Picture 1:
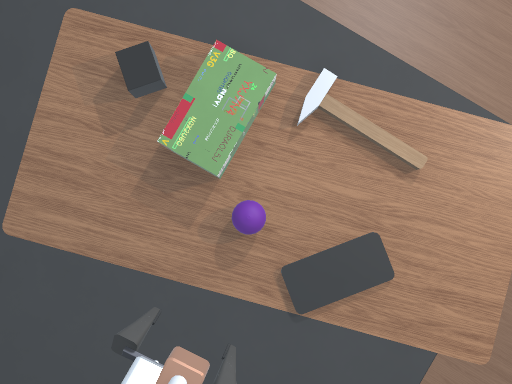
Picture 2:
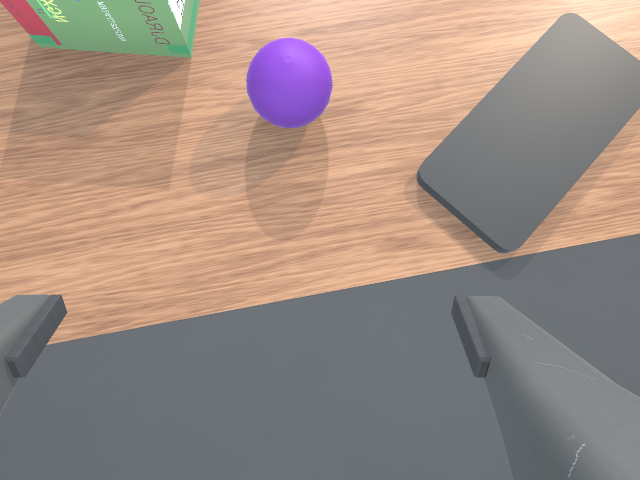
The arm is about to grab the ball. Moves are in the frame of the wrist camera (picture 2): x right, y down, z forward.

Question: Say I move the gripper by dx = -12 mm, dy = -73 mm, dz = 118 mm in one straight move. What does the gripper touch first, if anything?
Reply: Nothing
